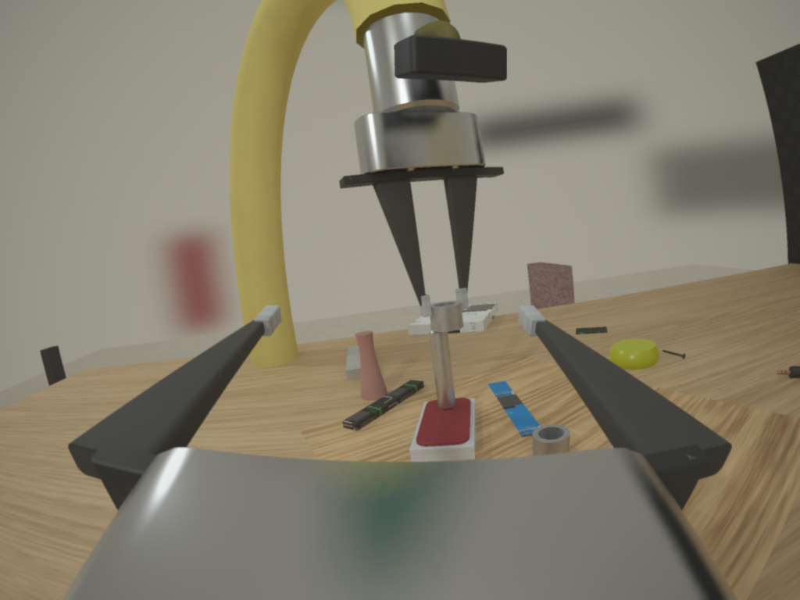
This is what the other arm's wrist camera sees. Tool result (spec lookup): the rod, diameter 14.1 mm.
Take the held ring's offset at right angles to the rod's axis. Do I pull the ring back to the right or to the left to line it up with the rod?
left
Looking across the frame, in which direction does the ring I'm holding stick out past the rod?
To the right.
